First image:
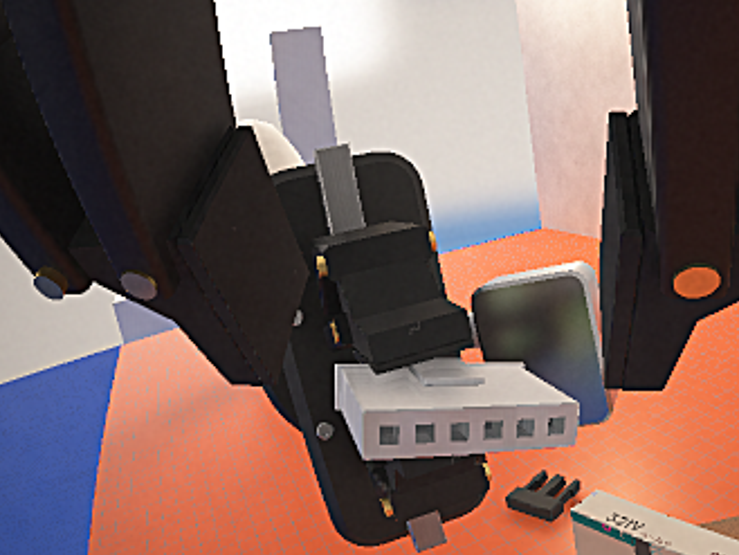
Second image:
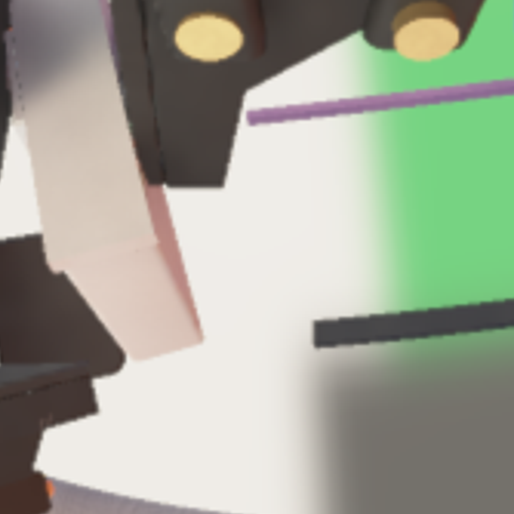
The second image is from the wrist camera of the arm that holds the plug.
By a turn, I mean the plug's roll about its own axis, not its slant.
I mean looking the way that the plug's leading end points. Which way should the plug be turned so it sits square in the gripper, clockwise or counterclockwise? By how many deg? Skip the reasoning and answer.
clockwise, 15 degrees
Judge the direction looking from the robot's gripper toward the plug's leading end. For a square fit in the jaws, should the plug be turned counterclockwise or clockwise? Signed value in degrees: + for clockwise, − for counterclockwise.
+15
